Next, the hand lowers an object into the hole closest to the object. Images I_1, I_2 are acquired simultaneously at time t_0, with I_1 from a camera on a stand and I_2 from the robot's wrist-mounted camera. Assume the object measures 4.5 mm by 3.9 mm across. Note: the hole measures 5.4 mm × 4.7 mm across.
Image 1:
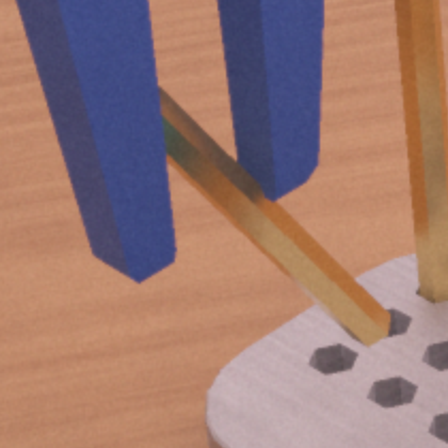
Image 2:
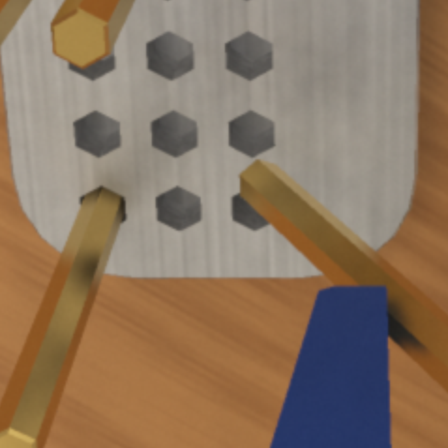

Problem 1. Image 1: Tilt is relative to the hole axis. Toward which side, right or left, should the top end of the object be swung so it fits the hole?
right
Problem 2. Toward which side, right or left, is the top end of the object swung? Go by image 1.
left
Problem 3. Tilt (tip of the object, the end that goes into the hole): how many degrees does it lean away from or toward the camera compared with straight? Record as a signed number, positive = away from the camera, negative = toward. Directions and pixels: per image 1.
21.0°
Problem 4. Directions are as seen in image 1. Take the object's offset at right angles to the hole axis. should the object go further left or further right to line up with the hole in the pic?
further right
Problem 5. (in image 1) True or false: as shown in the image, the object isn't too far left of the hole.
False
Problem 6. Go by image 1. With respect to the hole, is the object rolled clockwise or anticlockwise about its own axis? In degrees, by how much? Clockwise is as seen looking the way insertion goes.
0.0°
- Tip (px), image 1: [373, 328]
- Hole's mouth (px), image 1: [392, 392]
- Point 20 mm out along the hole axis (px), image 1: [376, 229]
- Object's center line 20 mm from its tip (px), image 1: [274, 232]
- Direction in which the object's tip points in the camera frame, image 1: [0.42, 0.43, 0.80]
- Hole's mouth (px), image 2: [251, 134]
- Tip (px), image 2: [256, 178]
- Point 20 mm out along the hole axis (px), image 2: [233, 232]
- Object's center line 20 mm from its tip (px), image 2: [365, 277]
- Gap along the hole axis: 8.4 mm
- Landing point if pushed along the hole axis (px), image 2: [262, 140]
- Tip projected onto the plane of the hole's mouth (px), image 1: [379, 394]
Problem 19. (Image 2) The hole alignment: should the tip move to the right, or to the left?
Left
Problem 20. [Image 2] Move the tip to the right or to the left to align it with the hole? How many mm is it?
1.2 mm left
